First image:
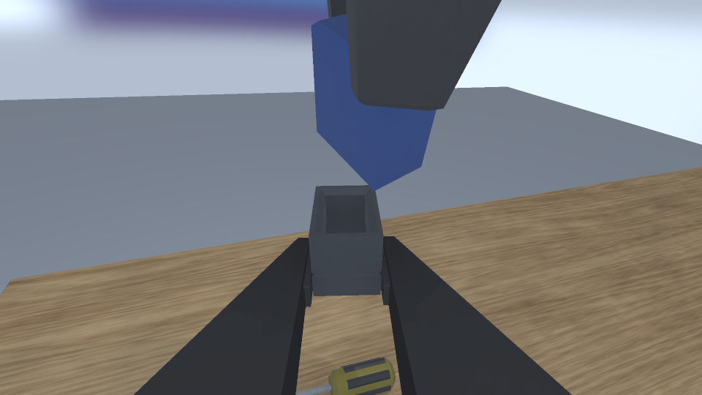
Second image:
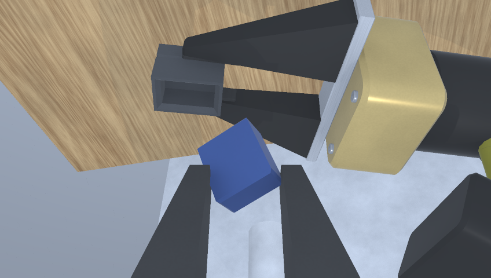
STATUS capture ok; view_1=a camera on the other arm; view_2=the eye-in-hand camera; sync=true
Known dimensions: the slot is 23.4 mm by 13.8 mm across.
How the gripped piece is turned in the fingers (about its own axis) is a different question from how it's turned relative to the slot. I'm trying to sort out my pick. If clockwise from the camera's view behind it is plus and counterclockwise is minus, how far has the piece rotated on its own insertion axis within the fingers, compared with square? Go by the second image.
-27°

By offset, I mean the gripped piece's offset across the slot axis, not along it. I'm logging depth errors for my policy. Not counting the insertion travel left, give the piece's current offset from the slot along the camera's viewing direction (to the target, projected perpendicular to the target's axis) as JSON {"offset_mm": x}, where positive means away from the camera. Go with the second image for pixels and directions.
{"offset_mm": -5.7}

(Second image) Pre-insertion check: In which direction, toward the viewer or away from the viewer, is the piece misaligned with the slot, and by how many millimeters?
Toward the viewer, 5.7 mm

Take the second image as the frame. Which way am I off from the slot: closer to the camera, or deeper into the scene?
Closer to the camera.

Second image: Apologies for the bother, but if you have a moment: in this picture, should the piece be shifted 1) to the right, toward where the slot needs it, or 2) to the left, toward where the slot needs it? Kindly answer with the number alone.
2

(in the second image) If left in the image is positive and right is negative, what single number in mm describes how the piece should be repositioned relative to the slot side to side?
+18.6 mm

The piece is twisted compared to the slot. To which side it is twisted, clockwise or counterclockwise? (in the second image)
Counterclockwise

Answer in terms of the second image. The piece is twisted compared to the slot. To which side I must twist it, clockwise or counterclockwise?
Clockwise

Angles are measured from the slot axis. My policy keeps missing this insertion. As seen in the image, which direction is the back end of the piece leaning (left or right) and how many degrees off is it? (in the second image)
Right, 20 degrees

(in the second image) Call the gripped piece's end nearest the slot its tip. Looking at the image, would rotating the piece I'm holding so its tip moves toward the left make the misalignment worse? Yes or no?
Yes

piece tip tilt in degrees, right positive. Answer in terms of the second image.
-20
